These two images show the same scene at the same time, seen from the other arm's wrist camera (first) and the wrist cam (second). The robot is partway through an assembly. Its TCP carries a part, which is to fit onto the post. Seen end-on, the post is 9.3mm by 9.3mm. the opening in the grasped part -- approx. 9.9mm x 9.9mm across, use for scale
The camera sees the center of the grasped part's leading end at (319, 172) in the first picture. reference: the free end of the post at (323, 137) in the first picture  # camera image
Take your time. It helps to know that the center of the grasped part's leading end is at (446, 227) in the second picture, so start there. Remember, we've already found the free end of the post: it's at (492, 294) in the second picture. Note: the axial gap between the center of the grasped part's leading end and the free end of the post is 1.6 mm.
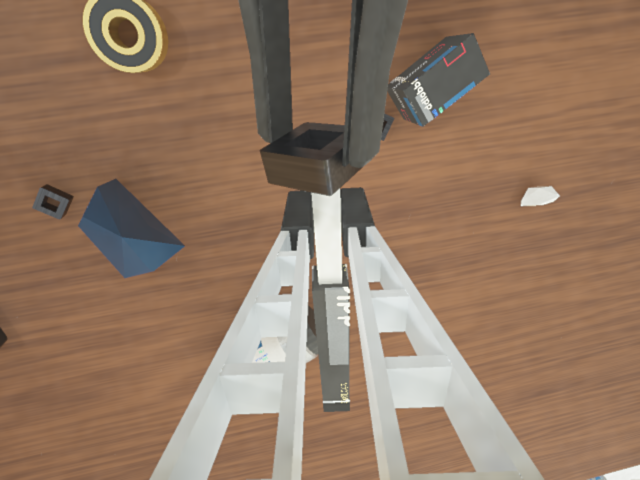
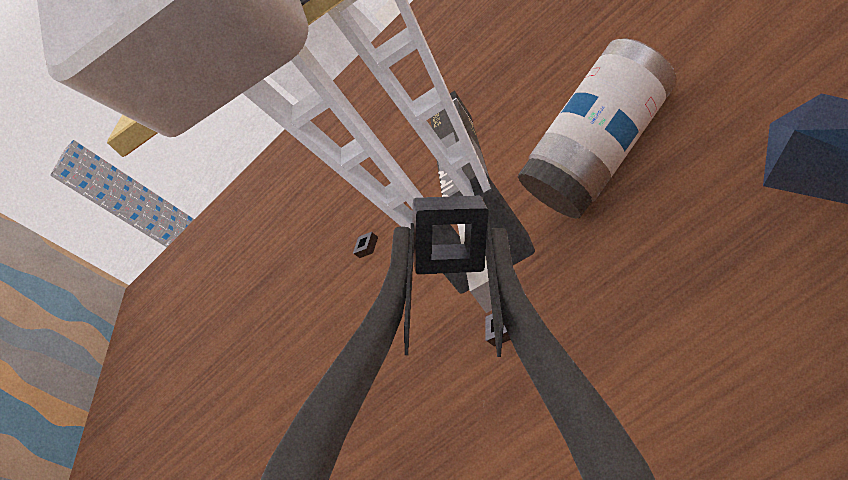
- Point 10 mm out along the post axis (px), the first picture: (321, 103)
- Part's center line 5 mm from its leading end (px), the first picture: (316, 152)
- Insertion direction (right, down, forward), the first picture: [0.05, 0.79, 0.61]
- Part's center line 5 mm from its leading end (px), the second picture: (449, 236)
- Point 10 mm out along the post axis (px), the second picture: (496, 315)
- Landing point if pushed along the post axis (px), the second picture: (446, 224)
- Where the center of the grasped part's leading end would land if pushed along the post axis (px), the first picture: (319, 178)
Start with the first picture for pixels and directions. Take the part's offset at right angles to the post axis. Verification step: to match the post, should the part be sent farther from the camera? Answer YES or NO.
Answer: YES
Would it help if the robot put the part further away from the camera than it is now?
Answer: Yes
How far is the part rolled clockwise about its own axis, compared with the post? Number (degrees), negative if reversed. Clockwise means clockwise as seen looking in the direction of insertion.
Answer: 34.5
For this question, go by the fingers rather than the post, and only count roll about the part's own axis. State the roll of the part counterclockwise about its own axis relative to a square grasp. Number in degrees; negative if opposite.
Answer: -0.7
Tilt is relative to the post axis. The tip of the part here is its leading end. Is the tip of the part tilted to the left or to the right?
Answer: The tip is tilted to the right.
